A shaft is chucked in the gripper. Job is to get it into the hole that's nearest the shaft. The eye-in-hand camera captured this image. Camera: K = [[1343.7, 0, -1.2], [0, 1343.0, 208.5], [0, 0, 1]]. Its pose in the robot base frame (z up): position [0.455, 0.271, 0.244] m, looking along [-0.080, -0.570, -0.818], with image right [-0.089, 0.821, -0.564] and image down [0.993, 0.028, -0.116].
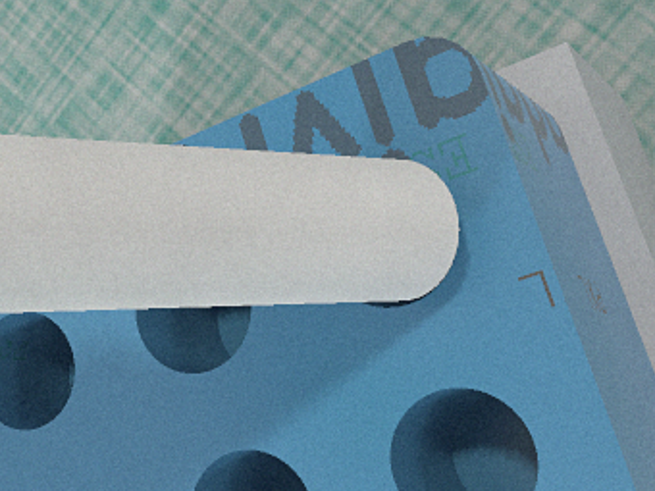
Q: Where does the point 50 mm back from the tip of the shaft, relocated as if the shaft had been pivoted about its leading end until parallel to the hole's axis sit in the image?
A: [209, 169]
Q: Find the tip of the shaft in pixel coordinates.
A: [398, 230]
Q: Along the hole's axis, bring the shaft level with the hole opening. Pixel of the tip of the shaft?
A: [411, 234]
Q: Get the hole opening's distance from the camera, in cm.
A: 16.7 cm
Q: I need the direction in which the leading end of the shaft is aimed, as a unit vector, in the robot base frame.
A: [-0.10, 0.34, -0.93]
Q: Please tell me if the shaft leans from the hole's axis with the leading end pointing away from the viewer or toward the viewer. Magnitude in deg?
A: toward, 18°
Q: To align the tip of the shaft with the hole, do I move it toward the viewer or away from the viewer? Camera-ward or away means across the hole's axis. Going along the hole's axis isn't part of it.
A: away
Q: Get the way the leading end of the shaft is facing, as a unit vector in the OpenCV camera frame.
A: [0.82, 0.02, 0.58]
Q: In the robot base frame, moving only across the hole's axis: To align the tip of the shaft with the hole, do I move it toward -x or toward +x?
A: +x
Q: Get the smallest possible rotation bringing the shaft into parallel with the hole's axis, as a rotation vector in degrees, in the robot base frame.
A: [-20, -6, 0]
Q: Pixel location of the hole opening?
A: [387, 238]
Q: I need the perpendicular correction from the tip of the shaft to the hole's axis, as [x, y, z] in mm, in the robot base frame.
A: [0.6, -2.9, 0.0]
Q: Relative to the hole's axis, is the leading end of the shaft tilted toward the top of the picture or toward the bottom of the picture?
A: up
